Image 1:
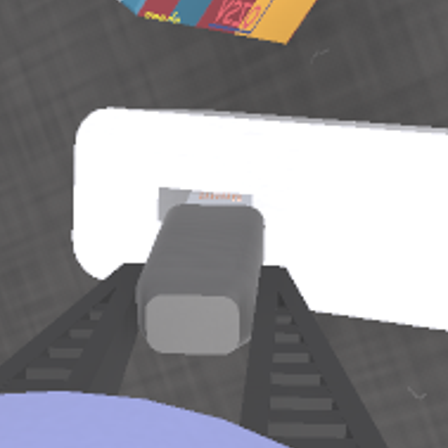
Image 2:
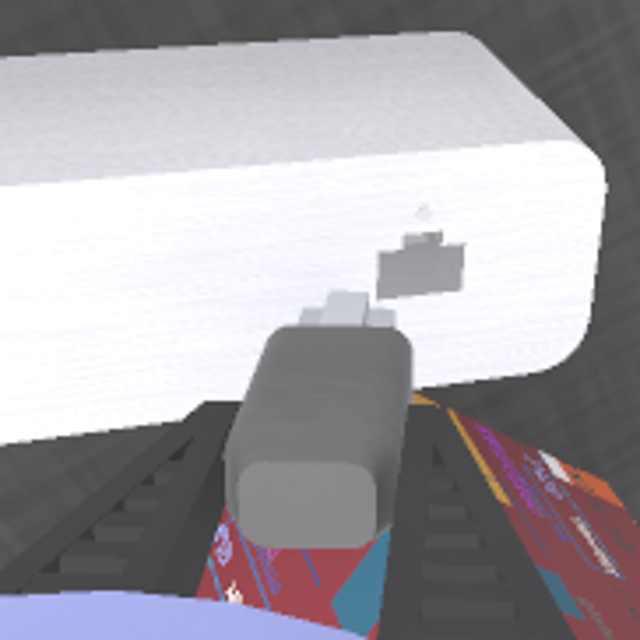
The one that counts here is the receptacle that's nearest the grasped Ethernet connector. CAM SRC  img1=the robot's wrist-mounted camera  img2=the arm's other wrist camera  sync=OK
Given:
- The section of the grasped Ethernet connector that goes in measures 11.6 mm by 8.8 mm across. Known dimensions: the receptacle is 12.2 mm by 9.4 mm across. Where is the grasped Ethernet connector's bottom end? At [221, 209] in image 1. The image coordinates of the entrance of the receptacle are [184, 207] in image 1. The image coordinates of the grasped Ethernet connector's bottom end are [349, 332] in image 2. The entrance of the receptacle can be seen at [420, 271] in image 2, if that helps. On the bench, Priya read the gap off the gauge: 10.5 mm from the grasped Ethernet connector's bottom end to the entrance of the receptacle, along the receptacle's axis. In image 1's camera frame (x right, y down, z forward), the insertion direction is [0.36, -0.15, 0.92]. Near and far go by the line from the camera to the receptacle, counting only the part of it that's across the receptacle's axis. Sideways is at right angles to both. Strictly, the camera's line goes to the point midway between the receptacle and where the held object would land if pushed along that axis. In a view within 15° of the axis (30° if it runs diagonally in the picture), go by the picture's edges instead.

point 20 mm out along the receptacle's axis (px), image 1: [135, 216]
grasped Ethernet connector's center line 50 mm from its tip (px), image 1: [194, 319]
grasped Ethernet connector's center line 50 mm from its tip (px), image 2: [309, 497]
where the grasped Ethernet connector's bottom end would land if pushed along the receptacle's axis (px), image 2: [327, 293]
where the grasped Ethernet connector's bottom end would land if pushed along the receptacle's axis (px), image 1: [243, 205]
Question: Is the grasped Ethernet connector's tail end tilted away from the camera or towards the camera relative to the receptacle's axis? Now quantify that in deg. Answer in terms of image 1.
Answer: towards, 17°
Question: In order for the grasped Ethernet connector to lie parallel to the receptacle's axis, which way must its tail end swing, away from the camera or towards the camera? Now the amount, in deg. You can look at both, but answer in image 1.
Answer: away, 17°
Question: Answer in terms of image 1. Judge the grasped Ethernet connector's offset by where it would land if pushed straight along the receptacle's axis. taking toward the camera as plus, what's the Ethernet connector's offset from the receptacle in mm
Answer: +12.9 mm
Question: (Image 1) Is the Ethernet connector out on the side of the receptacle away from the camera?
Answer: No
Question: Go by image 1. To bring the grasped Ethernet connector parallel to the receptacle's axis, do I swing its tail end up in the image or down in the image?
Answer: up
